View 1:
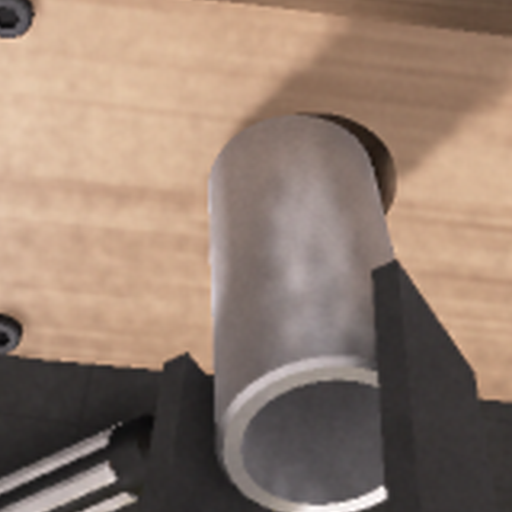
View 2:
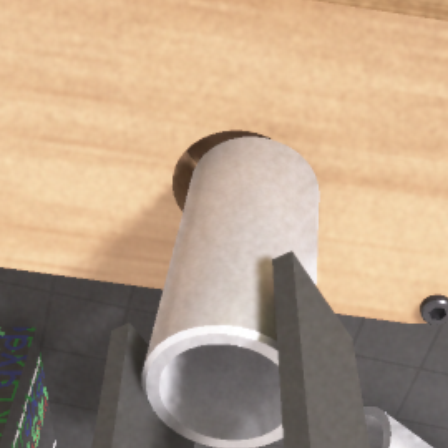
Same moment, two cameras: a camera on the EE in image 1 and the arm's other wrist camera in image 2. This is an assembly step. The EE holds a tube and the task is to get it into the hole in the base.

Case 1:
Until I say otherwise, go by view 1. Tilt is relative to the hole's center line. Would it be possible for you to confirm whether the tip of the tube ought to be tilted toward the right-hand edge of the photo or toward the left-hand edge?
It ought to be tilted toward the right-hand edge.
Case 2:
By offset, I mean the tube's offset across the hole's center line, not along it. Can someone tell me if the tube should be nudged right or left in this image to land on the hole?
It should be nudged right.
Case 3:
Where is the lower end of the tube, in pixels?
[291, 185]
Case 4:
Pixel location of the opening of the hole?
[313, 184]
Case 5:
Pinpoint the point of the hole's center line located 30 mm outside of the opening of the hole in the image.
[319, 320]
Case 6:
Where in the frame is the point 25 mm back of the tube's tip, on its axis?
[307, 295]
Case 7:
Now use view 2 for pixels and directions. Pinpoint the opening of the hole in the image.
[237, 186]
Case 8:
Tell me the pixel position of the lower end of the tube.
[254, 191]
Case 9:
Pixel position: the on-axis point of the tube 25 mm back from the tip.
[242, 277]
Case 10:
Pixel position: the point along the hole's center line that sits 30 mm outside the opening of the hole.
[232, 291]
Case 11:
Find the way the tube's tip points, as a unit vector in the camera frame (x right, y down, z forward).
[0.10, -0.49, 0.87]
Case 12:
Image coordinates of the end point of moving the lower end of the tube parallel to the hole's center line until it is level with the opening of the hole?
[254, 188]
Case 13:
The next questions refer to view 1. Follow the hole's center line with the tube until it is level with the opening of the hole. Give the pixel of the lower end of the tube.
[291, 181]
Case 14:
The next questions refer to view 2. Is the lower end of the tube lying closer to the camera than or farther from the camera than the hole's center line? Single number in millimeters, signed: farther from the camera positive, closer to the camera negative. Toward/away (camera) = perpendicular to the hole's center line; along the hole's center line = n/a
0.5
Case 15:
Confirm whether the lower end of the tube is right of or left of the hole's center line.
right
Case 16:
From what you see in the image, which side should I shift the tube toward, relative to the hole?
The left
